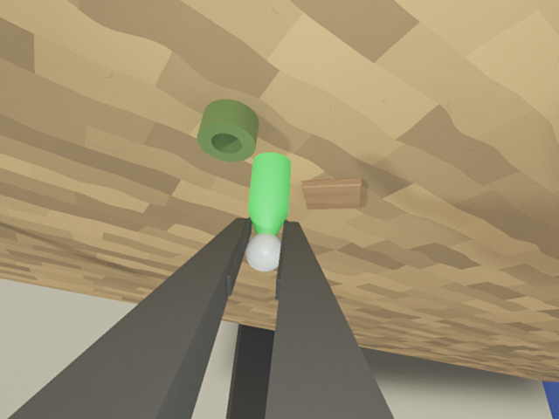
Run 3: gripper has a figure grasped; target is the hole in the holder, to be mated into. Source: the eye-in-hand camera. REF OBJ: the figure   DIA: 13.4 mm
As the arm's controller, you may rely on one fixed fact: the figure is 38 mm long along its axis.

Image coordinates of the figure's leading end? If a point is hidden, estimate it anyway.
[272, 161]
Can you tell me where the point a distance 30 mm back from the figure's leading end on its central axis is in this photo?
[265, 244]
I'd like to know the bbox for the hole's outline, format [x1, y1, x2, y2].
[211, 133, 241, 153]
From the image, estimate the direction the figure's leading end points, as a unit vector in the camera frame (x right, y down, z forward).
[0.06, -0.93, 0.37]
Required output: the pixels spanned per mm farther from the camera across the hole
1.4
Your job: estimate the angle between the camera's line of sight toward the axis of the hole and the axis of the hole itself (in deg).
51 degrees
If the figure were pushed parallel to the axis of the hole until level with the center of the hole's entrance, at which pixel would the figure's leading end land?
[278, 108]
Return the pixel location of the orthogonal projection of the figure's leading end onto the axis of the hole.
[216, 192]
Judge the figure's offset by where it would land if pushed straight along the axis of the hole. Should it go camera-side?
No.
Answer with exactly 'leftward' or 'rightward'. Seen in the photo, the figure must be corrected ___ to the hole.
leftward
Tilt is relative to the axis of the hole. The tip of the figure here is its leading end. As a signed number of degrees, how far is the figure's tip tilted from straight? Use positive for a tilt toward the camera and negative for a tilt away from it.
+7°
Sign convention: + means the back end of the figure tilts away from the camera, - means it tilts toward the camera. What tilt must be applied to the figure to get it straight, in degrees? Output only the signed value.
-7
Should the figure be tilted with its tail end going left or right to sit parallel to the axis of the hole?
Left
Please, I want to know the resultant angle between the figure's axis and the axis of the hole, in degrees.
8 degrees
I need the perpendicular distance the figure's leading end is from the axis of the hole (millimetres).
32.8 mm
